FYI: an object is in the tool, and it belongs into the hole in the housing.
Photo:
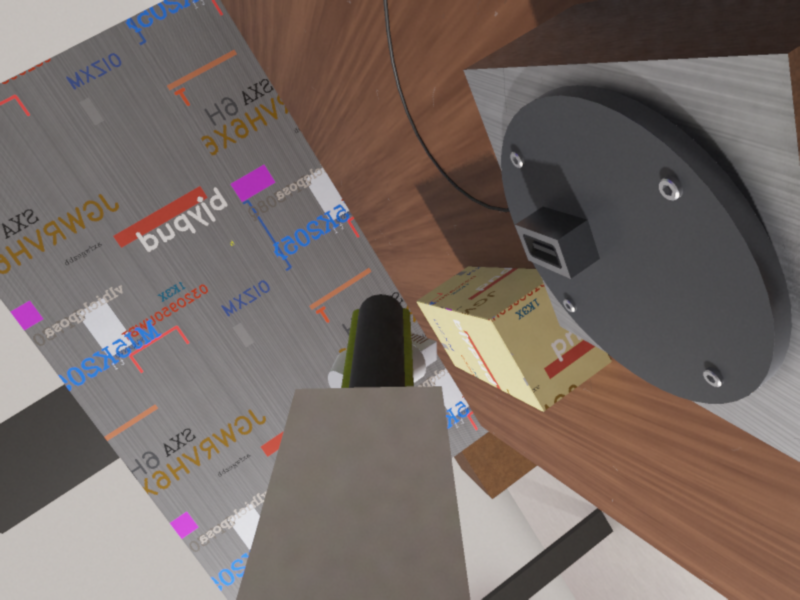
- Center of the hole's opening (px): [541, 250]
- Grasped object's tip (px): [417, 343]
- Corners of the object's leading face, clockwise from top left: [398, 327], [437, 340], [436, 359], [398, 345]
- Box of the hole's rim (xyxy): [524, 236, 560, 266]
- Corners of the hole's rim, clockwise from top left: [524, 236], [553, 247], [560, 266], [531, 254]
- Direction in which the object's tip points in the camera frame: [0.64, -0.33, 0.70]
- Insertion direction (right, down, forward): [0.82, -0.54, 0.17]
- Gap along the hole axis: 45.3 mm
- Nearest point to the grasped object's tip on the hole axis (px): [412, 338]
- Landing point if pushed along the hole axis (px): [549, 254]
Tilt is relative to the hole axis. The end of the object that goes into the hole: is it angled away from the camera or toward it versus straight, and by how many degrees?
Away from the camera, 35°
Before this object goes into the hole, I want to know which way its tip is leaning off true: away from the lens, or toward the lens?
Away from the lens
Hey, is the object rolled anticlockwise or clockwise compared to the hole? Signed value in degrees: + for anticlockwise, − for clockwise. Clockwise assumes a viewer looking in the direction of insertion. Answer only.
-9
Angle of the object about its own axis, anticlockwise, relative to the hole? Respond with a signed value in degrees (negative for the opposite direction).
-9
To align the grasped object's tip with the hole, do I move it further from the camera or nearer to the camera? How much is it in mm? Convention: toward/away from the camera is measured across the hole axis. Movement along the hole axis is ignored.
2.8 mm further
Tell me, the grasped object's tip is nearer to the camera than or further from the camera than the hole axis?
Nearer
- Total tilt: 35°
